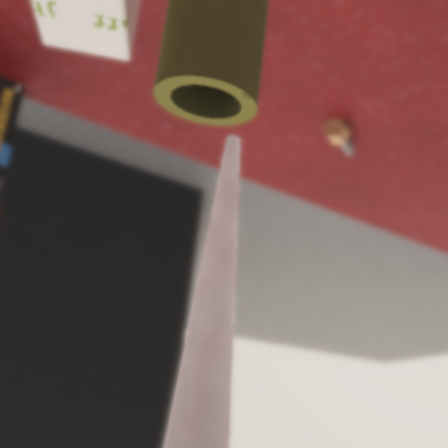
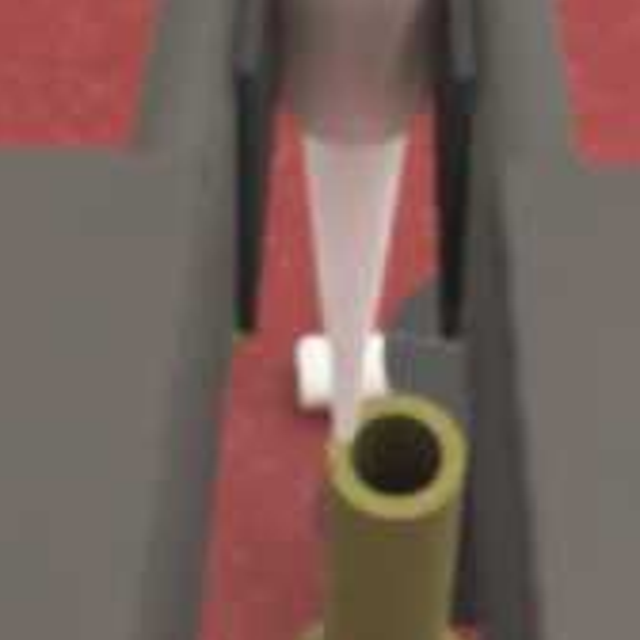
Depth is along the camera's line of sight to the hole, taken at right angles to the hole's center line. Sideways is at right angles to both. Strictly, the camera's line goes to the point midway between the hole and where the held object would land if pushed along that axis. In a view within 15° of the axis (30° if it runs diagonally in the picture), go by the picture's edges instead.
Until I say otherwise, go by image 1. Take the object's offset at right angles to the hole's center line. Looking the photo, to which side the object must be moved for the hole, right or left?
Left
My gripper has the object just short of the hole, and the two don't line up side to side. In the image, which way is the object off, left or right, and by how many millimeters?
Right, 4 mm
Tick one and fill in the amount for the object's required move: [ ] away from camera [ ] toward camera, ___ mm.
Away from camera, 4 mm
